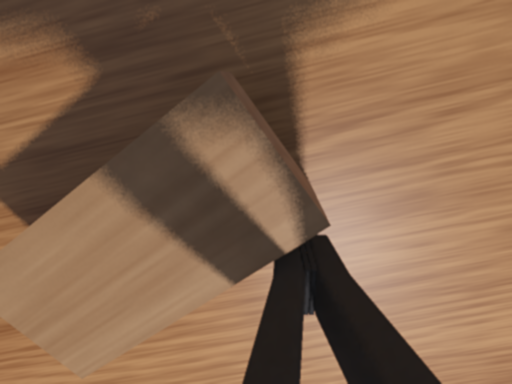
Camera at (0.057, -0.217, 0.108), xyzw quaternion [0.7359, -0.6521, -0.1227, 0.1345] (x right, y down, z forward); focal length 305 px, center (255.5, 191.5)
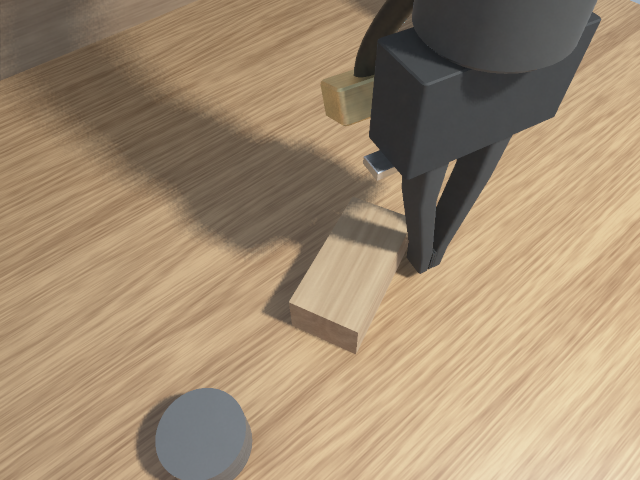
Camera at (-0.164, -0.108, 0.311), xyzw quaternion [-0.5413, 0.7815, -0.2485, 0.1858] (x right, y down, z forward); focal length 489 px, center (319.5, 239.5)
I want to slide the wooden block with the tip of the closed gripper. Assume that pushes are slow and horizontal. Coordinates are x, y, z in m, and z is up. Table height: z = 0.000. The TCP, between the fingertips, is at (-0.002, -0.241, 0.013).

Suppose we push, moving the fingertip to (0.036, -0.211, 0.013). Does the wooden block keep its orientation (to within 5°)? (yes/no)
no

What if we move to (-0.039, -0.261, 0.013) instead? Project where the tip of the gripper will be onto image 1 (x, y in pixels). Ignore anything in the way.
(333, 338)
